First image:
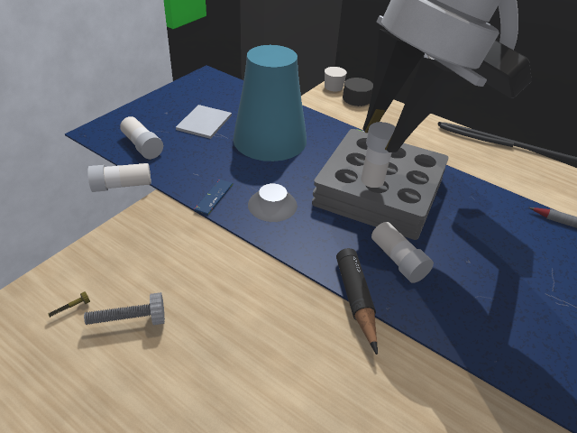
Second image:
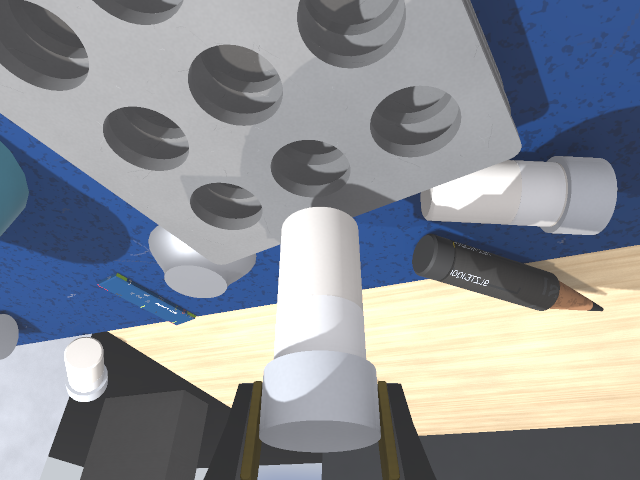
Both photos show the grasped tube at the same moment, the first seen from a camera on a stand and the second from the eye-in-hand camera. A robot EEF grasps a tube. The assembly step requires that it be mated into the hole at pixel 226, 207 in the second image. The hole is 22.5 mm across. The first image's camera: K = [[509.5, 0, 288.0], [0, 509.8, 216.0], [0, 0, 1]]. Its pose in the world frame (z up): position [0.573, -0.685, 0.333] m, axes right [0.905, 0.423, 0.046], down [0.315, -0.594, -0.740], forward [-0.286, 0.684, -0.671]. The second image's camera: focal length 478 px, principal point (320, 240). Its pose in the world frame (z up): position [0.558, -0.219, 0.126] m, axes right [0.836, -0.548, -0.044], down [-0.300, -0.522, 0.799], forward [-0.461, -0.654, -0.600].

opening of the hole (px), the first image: (346, 175)
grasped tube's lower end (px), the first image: (372, 180)
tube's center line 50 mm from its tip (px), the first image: (382, 136)
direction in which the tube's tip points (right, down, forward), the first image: [-0.06, 0.71, 0.70]
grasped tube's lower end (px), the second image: (320, 228)
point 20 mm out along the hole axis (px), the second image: (215, 260)
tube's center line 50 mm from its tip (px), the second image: (320, 406)
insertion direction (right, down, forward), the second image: [0.04, -0.80, 0.60]
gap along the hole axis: 1.2 cm
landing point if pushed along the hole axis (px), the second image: (321, 197)
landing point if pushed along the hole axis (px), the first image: (370, 190)

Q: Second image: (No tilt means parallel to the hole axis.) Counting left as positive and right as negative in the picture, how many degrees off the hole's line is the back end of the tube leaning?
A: -3°

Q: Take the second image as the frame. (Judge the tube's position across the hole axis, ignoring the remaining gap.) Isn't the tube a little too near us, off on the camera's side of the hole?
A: Yes

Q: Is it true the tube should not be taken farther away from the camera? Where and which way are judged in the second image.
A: No
